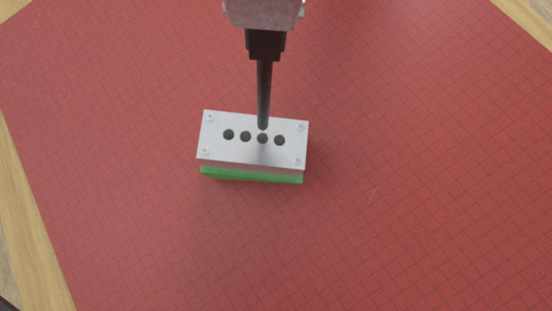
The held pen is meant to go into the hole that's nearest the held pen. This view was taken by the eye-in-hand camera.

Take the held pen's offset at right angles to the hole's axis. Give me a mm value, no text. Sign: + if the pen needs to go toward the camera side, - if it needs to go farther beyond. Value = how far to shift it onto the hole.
2.8
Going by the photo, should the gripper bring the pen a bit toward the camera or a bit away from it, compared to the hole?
A bit toward the camera, 2.8 mm.
